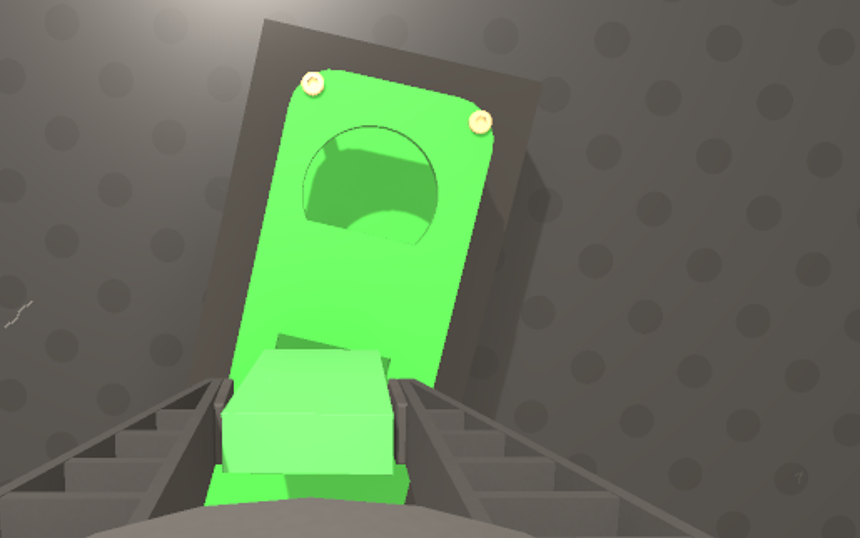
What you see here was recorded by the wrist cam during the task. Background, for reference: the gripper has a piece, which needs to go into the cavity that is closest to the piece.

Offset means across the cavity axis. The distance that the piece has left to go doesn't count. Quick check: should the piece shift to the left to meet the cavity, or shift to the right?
It should shift to the right.

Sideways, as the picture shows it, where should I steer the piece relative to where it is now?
Further right

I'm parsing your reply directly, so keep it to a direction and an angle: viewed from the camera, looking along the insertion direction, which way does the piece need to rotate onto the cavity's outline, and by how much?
clockwise 13°

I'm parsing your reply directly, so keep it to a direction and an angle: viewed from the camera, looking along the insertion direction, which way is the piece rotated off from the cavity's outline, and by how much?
counterclockwise 13°

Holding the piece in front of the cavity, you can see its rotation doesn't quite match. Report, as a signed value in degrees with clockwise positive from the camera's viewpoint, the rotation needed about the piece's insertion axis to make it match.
+13 degrees
